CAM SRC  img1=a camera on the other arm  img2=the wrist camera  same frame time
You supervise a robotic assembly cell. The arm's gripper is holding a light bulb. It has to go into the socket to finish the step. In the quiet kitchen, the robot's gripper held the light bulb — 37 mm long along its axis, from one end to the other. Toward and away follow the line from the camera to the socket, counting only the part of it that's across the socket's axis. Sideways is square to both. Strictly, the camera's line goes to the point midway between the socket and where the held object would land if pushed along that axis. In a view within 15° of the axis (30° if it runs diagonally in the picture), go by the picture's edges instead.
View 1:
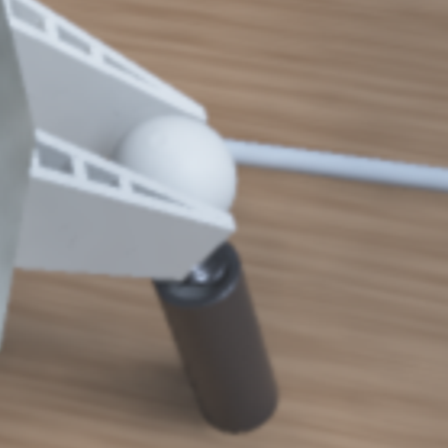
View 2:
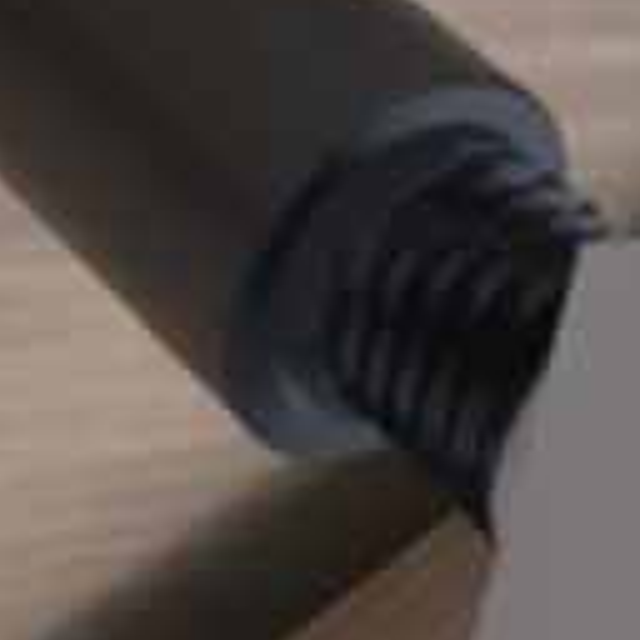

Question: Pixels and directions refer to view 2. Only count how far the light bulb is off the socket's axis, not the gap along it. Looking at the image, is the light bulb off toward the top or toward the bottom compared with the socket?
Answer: It's off toward the top of the image.
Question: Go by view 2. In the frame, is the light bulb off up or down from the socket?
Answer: up
